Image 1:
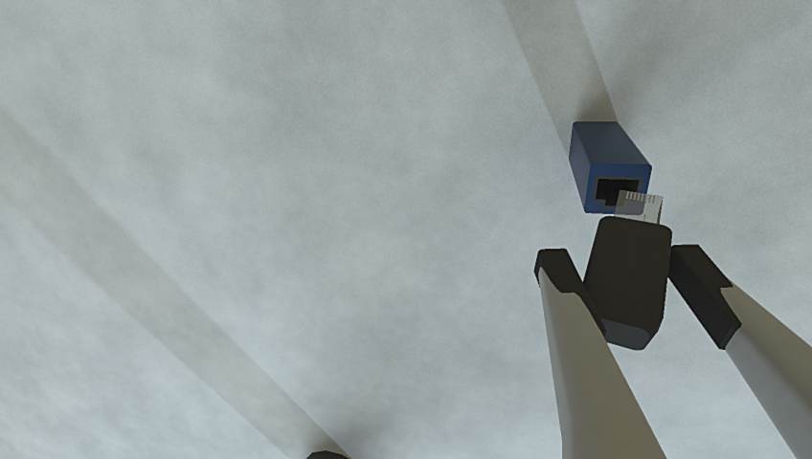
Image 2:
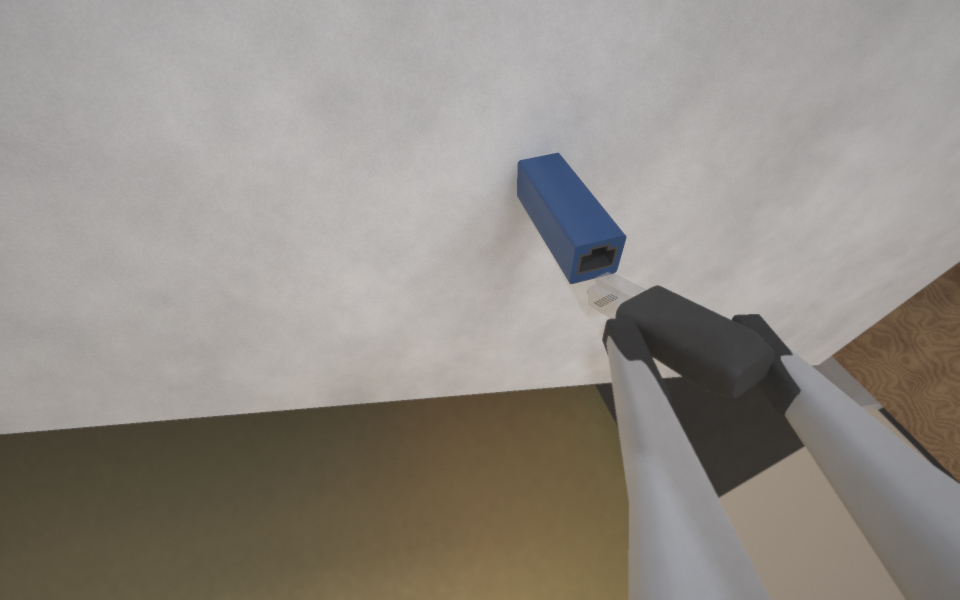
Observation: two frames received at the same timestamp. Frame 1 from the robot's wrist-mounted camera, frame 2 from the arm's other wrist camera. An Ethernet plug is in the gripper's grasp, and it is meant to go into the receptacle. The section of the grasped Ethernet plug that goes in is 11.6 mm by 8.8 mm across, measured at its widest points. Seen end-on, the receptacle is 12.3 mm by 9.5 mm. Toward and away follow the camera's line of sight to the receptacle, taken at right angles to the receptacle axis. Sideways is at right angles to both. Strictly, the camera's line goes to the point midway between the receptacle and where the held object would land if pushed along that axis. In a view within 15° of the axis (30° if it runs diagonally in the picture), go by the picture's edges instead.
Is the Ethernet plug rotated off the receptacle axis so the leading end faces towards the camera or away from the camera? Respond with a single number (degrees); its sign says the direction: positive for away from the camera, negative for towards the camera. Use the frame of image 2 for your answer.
6.5
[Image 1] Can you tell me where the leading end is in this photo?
[639, 201]
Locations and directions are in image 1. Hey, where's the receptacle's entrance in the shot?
[616, 189]
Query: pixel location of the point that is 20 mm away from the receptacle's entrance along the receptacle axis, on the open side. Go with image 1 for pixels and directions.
[629, 215]
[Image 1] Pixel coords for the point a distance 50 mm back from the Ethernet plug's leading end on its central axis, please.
[614, 333]
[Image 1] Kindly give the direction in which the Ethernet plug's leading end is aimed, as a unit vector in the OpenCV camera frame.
[0.44, -0.66, 0.62]
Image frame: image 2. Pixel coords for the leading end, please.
[601, 289]
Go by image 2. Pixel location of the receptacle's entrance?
[597, 260]
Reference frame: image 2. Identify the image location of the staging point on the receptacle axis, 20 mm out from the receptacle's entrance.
[626, 303]
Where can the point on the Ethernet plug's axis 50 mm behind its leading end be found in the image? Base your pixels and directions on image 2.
[753, 374]
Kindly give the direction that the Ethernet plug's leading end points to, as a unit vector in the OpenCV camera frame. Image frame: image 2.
[-0.50, -0.42, 0.76]
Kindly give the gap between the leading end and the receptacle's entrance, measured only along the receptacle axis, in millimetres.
11 mm
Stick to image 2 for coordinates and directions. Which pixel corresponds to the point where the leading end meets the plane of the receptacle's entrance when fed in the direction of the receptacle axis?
[585, 265]
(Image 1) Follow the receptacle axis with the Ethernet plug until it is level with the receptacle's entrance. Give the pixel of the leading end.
[630, 187]
